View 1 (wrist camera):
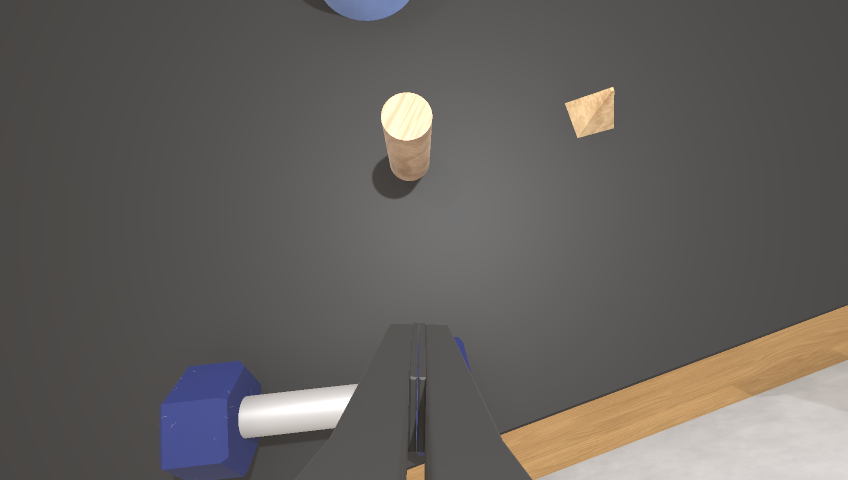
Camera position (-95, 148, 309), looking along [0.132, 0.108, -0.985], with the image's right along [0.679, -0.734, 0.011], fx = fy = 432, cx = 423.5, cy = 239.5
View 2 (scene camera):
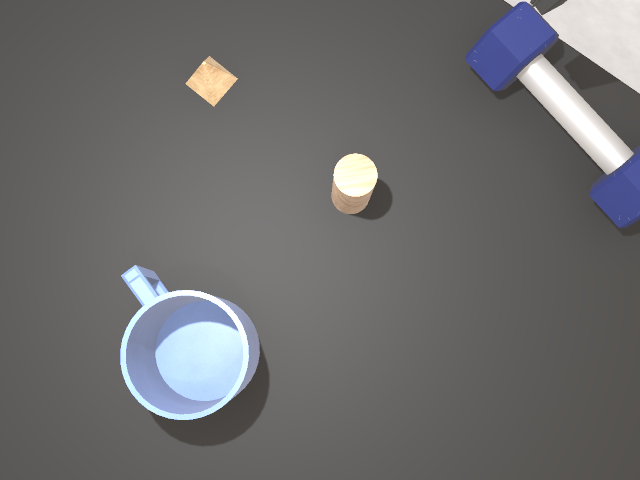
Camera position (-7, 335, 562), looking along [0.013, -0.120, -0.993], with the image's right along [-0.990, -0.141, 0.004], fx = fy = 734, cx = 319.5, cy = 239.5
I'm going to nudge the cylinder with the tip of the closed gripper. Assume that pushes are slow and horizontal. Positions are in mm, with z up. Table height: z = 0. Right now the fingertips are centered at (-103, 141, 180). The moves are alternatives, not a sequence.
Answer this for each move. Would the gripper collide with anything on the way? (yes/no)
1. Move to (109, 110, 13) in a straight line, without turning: no
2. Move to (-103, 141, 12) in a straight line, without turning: yes
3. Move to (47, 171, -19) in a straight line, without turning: yes
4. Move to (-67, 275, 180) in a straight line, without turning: no
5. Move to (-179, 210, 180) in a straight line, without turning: no
